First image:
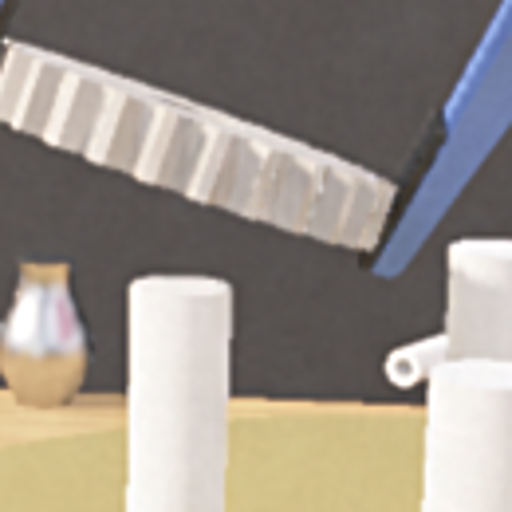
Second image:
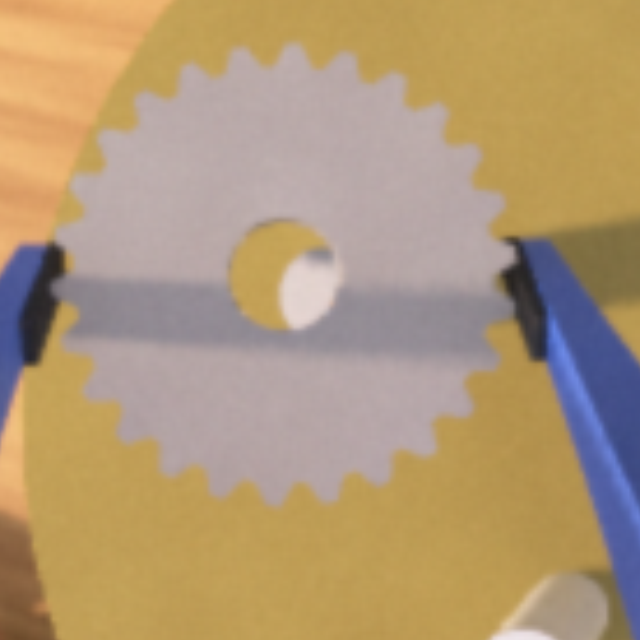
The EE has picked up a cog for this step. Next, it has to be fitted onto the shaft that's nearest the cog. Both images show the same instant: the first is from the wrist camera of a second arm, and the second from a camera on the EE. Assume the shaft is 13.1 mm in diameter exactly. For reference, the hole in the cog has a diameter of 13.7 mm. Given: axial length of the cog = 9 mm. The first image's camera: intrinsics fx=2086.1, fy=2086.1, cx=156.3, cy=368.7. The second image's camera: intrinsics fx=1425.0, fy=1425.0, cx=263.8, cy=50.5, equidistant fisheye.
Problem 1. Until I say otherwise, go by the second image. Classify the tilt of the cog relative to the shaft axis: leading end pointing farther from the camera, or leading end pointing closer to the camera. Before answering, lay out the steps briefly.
Leading end at [284, 276]
10 mm back along its center line: [284, 273]
If it were straight, that would be at [256, 274]
The difference has a component of 25.7 px closer to the camera
At about 7.9 px/mm, that's 25.7 / 7.9 = 3.3 mm
Its tail end leans asin(3.3 / 10) = 19° that way, so its leading end points farther from the camera
Answer: Farther

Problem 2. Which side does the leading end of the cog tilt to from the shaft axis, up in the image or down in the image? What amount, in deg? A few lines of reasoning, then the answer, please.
Leading end at [284, 276]
10 mm back along its center line: [284, 273]
If it were straight, that would be at [256, 274]
The difference has a component of 2.5 px up in the image
At about 8.36 px/mm, that's 2.5 / 8.36 = 0.3 mm
Its tail end leans asin(0.3 / 10) = 2° that way, so its leading end points down in the image
Answer: 2 degrees down

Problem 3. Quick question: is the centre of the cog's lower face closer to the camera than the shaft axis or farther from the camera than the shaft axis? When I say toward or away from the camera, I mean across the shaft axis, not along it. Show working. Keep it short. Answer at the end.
The second image: leading end at [284, 276], shaft at [325, 295]
The first image: leading end at [175, 174], shaft at [181, 286]
Let g be the gap along the axis, d the offset away from the second image's camera, and s the offset downward in the second image
s ≈ -2.3 mm
In the second image it looks 5.3 mm out along the axis: 0.3 g + 0.95 d + 0.02 s = 5.3
In the first image it looks 14.8 mm out along the axis: 0.98 g - 0.02 d - 0.19 s = 14.8
Solving: g = 14.7 mm, d = 1.0 mm
Answer: Farther

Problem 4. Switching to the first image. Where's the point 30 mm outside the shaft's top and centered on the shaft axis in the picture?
[187, 60]

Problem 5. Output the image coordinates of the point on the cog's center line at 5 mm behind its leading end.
[188, 139]

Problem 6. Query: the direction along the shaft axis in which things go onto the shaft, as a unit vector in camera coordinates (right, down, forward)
[-0.02, 0.97, 0.23]

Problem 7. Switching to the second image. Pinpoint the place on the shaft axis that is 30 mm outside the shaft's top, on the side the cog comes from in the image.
[247, 293]

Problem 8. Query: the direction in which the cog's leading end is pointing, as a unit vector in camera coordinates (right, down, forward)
[0.01, 0.19, 0.98]

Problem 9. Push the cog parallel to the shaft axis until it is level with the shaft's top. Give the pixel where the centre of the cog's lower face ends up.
[319, 278]

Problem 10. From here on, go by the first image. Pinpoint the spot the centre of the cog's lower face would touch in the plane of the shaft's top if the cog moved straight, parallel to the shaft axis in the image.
[172, 282]

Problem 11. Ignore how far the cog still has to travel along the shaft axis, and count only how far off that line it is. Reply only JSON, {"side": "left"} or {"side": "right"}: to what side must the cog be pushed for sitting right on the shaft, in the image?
{"side": "right"}
